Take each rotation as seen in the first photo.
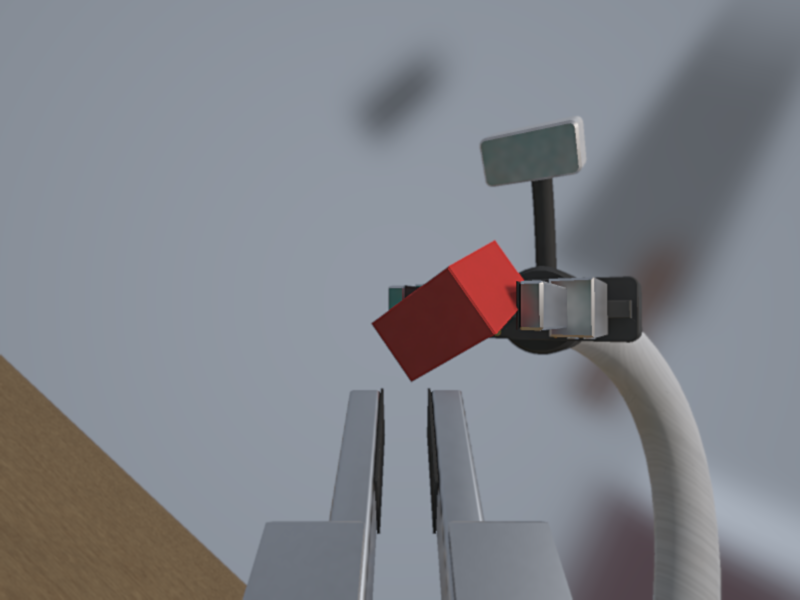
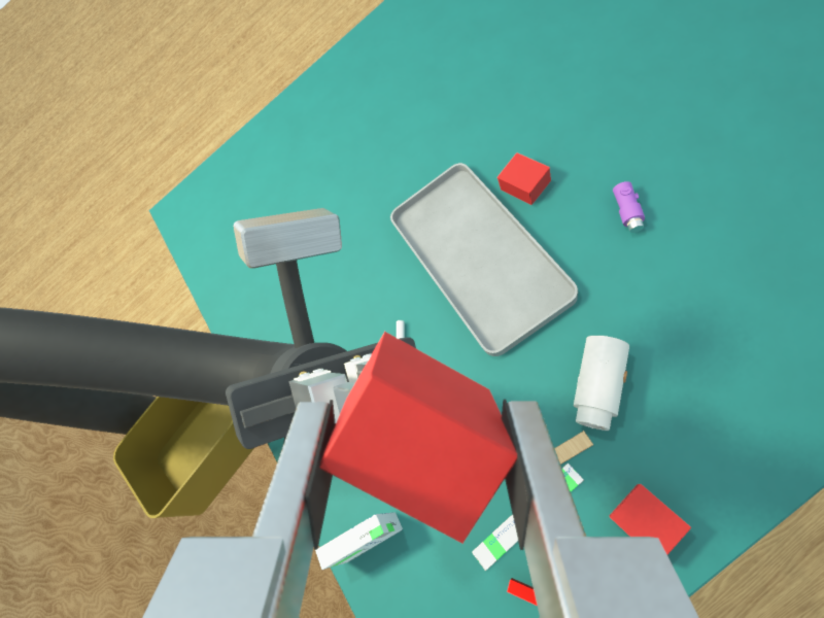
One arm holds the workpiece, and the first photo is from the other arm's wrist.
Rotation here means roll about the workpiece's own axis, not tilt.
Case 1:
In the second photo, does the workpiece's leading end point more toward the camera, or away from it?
Away
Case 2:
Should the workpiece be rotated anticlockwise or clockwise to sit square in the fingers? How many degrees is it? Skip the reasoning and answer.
30° clockwise
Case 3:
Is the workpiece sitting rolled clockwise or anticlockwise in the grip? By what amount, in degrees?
30° anticlockwise
